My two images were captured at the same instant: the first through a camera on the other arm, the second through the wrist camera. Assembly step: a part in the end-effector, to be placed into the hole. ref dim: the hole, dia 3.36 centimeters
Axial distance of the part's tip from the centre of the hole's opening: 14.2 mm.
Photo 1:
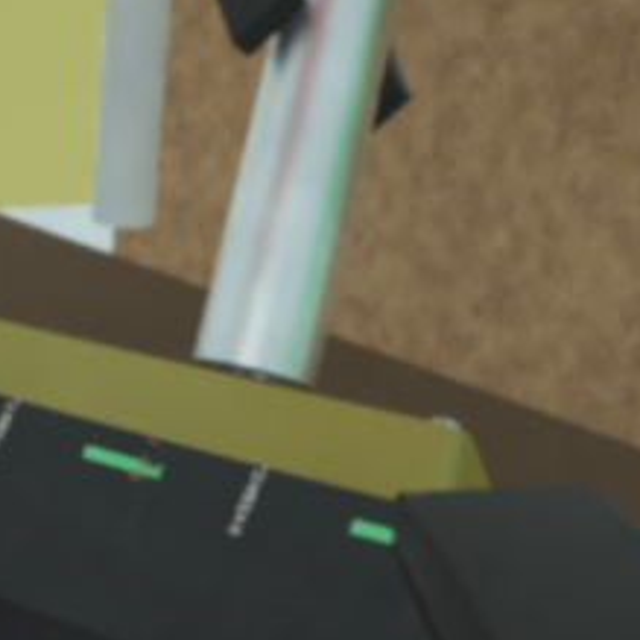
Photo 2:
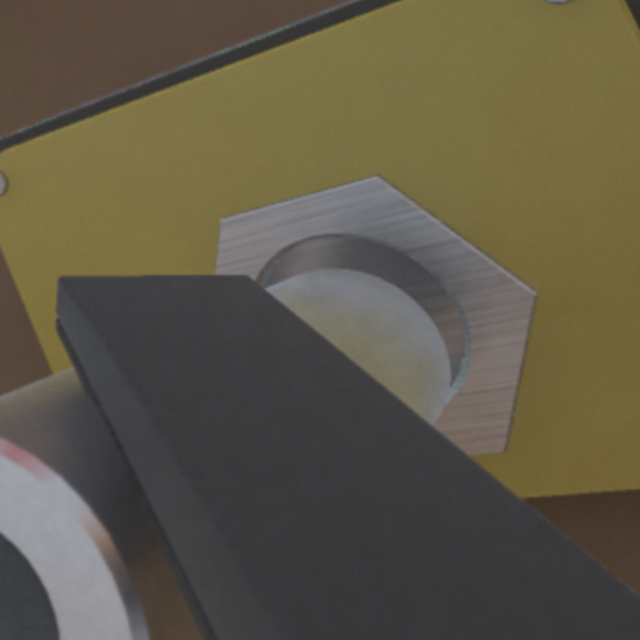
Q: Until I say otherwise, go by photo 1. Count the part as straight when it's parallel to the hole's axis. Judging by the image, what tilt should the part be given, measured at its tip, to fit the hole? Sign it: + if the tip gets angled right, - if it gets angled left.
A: -5°
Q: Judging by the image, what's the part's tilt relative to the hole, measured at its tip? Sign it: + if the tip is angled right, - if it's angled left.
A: 5°
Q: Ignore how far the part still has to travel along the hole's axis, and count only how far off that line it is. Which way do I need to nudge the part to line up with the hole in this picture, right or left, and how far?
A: Right, 1.3 mm
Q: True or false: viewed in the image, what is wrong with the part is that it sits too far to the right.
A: False
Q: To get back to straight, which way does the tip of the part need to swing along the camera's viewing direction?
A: Toward the camera
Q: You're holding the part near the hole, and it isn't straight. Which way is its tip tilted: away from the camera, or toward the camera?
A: away
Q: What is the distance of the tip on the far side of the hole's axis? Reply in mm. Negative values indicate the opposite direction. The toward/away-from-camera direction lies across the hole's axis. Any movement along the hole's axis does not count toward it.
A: 0.9
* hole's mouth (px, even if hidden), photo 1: [239, 429]
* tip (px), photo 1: [252, 374]
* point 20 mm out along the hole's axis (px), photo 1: [265, 353]
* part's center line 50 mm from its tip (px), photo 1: [299, 178]
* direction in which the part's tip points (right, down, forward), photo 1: [-0.25, 0.96, -0.15]
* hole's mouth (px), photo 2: [353, 329]
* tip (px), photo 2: [345, 358]
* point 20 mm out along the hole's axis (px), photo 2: [327, 371]
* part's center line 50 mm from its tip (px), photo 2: [242, 429]
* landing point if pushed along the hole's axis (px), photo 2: [363, 329]
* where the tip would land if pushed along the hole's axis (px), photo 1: [233, 428]
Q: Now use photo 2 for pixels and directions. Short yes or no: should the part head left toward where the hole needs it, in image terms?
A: Yes
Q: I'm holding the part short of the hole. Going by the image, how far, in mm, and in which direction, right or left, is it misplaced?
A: 1.3 mm, right
